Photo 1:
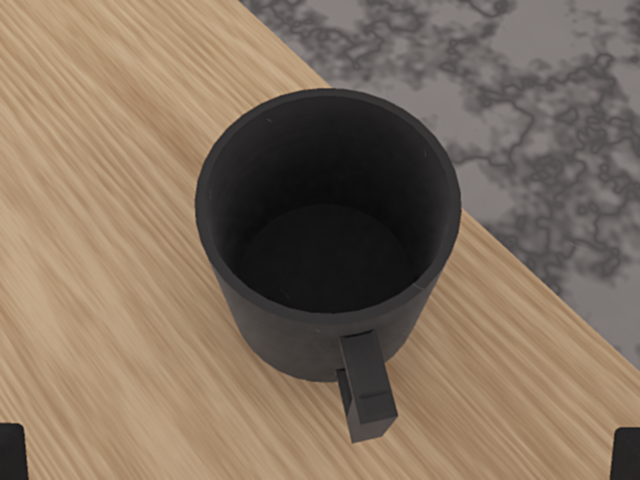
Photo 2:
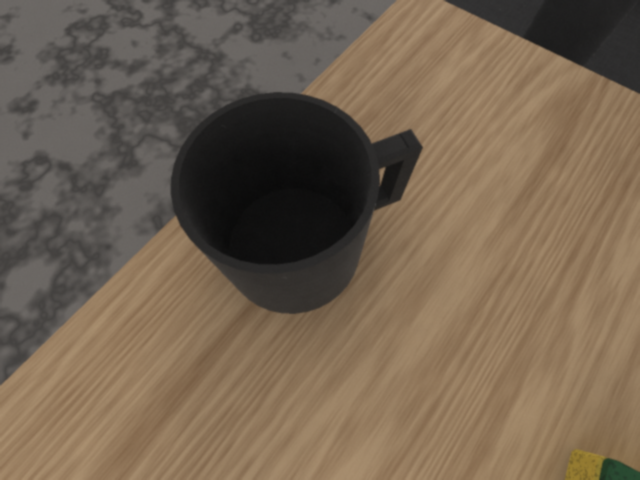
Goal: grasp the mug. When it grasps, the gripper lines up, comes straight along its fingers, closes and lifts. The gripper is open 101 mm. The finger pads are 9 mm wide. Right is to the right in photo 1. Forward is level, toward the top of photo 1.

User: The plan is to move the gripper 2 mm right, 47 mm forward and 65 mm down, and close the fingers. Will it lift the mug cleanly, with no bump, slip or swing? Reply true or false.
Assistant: false

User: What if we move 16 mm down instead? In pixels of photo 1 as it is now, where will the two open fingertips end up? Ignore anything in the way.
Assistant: (63, 461) and (574, 464)

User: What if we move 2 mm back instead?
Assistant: (26, 463) and (612, 467)

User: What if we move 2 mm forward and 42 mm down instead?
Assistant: (106, 463) and (531, 466)
